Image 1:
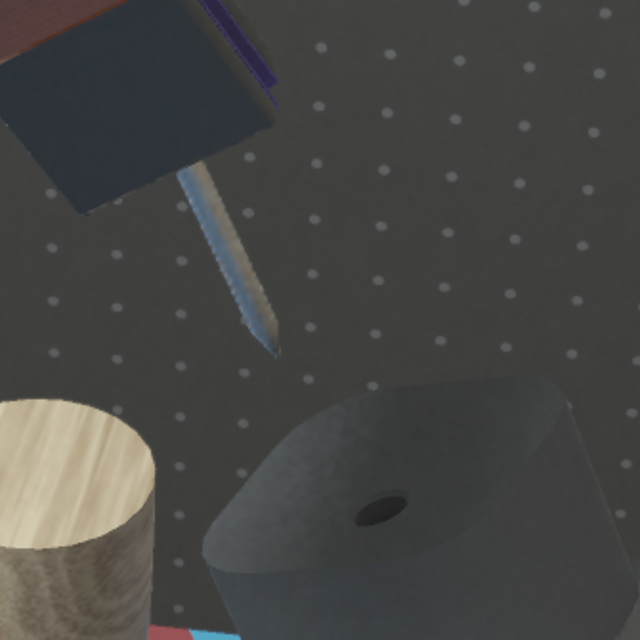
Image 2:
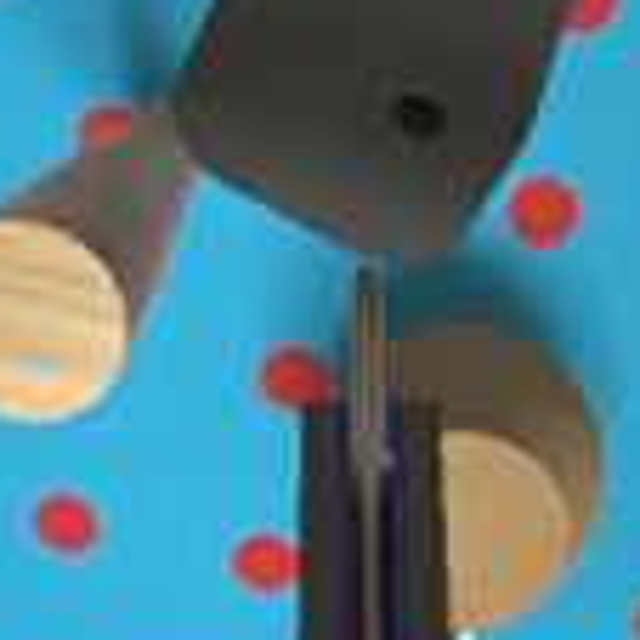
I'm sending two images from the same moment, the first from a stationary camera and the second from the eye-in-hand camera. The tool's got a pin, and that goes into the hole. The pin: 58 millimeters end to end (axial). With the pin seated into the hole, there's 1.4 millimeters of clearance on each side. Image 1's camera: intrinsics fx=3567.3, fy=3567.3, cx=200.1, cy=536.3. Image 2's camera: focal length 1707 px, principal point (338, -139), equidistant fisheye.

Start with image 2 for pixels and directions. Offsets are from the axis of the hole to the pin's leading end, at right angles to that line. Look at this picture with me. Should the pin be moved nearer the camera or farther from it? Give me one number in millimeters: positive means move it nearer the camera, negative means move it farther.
+4 mm

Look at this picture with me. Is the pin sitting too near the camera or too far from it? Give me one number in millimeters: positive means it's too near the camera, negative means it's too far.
-4 mm

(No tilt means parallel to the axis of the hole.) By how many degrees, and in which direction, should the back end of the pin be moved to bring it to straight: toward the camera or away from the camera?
7°, away from the camera

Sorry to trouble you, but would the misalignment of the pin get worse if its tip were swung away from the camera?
Yes

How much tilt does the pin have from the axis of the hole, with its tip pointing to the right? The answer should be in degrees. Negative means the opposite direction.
-14

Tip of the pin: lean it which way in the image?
Right
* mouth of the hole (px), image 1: (378, 507)
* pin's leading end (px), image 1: (278, 356)
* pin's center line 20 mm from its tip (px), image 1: (208, 207)
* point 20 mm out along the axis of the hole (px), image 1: (307, 337)
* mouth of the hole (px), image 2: (417, 120)
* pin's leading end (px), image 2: (364, 261)
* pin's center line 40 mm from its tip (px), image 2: (370, 578)
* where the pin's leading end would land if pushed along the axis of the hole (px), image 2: (411, 148)
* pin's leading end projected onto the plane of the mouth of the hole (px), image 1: (345, 515)

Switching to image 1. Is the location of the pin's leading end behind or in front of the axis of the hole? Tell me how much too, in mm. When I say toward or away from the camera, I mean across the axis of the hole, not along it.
behind, 1 mm

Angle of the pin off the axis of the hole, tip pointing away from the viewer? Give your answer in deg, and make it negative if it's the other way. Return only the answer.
16

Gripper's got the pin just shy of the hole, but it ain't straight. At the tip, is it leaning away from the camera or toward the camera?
Away
